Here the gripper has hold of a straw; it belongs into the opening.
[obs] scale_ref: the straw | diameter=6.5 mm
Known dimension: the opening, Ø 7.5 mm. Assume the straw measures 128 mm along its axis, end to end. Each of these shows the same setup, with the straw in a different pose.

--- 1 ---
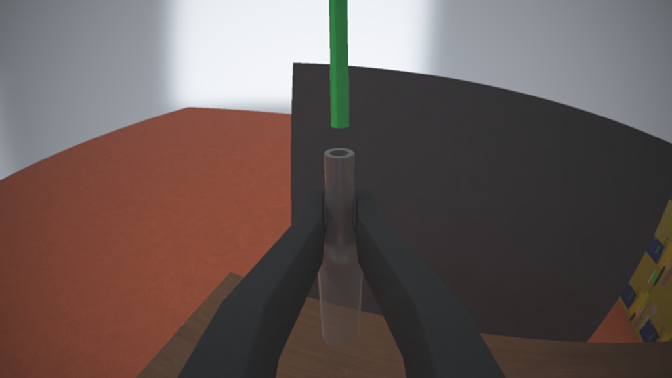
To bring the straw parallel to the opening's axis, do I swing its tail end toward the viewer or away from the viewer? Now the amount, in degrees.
0°

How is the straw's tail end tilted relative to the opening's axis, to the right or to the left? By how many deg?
0°

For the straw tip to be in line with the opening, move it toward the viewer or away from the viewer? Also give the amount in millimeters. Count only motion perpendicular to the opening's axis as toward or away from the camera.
Away, 1.9 mm
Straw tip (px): [340, 125]
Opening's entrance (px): [339, 152]
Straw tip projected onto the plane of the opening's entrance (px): [340, 154]
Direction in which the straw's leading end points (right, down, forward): [0.02, 0.90, 0.44]

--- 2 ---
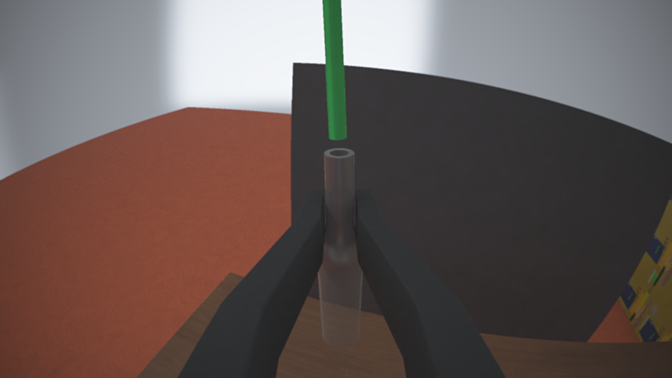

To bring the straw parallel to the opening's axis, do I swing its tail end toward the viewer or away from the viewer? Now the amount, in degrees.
Away, 1°

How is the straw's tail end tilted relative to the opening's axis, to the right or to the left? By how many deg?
Left, 2°

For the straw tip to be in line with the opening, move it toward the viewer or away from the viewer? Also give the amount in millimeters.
Away, 2.1 mm
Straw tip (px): [337, 137]
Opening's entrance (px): [339, 152]
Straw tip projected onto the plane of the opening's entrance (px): [338, 154]
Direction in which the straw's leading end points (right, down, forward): [0.04, 0.89, 0.45]
